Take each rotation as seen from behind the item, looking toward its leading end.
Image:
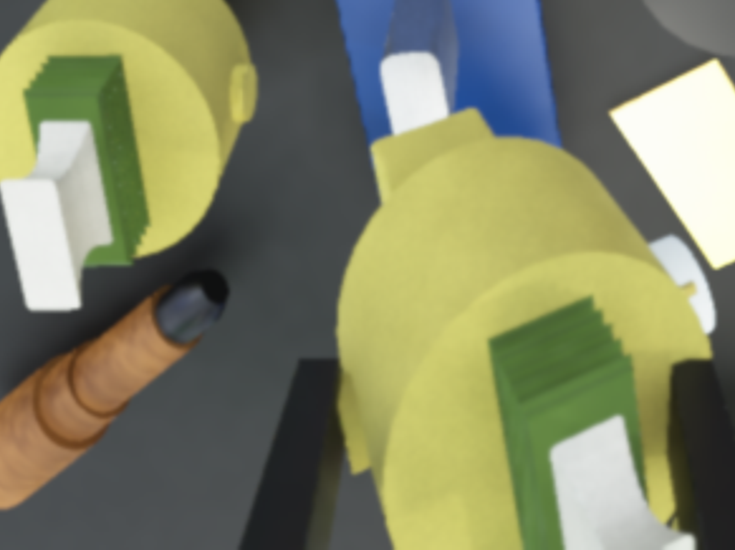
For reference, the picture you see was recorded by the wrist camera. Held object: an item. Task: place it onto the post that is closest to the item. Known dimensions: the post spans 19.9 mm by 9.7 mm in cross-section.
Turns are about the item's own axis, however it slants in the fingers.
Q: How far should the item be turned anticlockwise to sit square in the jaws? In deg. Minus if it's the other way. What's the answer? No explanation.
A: -7.9
